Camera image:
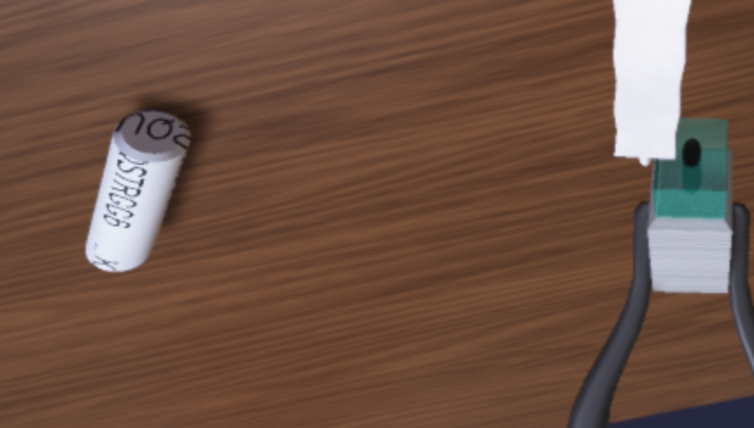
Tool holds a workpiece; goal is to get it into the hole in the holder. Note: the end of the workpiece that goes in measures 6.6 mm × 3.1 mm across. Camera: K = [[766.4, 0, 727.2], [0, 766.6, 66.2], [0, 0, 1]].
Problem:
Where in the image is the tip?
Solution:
[646, 151]
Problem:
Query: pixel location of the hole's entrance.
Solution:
[691, 152]
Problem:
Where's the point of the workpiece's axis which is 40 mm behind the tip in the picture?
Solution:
[652, 14]
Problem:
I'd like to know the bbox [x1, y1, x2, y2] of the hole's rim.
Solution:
[681, 138, 701, 167]
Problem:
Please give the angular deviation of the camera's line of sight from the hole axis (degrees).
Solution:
36 degrees
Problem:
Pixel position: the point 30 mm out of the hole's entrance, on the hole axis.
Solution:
[691, 53]
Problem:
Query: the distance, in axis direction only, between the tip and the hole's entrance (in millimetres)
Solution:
4.7 mm
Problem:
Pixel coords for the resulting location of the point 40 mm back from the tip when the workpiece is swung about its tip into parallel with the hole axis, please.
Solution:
[634, 5]
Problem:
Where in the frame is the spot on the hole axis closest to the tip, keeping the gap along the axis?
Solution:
[691, 139]
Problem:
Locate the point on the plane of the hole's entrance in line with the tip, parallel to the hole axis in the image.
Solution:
[647, 165]
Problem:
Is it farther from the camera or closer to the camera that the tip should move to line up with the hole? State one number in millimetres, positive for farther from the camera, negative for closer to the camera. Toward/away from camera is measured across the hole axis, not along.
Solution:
2.6
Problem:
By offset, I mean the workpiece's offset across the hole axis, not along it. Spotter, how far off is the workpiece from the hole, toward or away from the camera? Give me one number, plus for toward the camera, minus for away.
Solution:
+2.6 mm
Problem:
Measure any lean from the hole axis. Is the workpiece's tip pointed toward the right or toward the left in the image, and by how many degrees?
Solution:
Toward the left, 4°
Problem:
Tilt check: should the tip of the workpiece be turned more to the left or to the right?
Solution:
right
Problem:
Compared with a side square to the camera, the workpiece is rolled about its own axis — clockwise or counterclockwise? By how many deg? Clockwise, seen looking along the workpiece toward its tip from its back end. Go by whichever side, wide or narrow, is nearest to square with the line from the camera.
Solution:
Clockwise, 1 degree
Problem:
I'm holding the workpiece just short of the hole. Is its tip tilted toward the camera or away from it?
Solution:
Away from the camera.
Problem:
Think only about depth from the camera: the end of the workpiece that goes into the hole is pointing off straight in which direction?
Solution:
Away from the camera
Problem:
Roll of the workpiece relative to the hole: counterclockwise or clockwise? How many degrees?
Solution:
Counterclockwise, 1 degree
